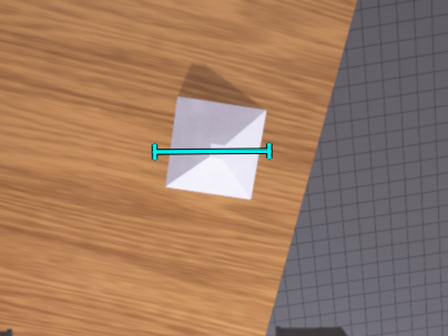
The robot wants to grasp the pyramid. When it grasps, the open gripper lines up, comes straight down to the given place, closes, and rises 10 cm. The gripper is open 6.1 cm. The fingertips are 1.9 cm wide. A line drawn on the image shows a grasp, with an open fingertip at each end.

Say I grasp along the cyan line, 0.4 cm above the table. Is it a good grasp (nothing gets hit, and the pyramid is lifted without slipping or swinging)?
No
